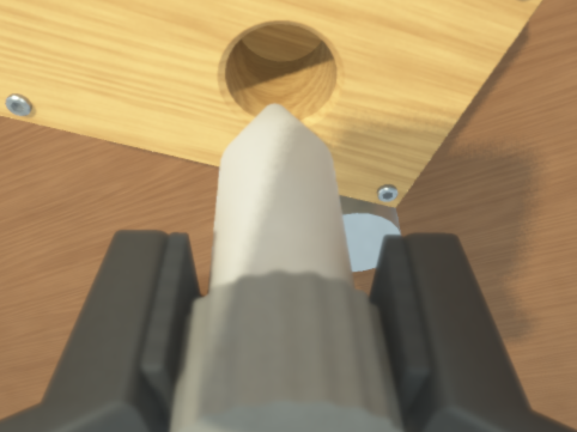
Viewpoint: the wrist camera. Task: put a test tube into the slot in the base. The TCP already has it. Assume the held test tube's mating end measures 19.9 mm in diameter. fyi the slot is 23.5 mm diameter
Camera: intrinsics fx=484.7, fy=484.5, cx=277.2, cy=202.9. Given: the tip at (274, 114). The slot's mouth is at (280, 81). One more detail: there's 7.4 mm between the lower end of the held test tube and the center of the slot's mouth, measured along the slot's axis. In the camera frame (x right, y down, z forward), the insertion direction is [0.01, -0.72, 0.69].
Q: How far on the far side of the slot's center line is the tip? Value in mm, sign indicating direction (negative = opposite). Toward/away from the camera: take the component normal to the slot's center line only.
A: 3.0
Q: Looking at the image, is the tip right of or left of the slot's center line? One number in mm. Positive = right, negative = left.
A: -1.1
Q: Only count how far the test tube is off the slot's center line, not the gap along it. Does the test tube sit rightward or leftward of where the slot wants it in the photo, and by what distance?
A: Leftward, 1.1 mm
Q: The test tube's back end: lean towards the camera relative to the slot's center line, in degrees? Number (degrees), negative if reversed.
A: 2
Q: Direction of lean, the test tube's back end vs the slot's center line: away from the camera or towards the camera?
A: Towards
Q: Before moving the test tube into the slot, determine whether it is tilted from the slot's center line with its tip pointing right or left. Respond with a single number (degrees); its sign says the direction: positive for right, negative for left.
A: -2
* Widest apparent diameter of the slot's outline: 113 px
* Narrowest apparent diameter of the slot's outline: 99 px
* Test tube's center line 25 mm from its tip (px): (277, 199)
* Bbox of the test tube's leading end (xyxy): [262, 103, 286, 124]
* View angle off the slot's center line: 32 degrees
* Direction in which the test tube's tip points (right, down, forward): [-0.03, -0.69, 0.72]
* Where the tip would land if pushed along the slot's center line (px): (275, 93)
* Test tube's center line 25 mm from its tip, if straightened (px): (271, 203)
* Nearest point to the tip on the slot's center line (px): (280, 101)
